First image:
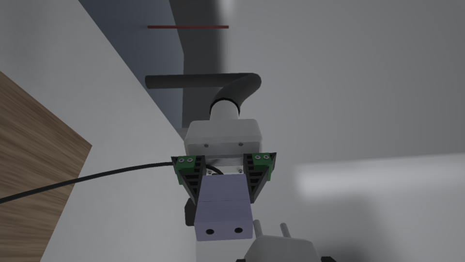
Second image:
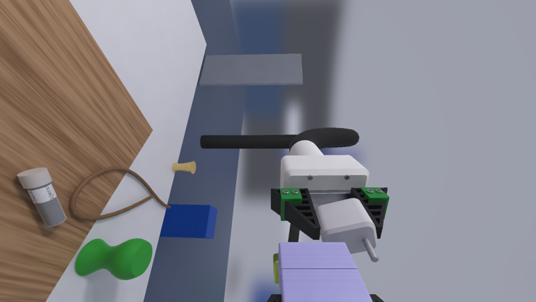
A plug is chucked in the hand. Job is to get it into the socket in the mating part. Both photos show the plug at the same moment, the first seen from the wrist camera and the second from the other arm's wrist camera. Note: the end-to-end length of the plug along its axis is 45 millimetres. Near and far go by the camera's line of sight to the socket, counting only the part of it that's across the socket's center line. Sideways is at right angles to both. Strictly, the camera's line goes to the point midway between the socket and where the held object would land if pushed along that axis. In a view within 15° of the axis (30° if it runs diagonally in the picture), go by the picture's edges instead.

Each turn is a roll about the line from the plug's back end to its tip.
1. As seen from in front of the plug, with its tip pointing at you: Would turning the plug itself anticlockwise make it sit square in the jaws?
No
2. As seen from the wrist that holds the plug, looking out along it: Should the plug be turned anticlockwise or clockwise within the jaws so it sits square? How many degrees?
19° anticlockwise
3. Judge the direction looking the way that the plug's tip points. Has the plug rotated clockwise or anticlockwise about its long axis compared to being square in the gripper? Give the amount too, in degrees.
19° clockwise
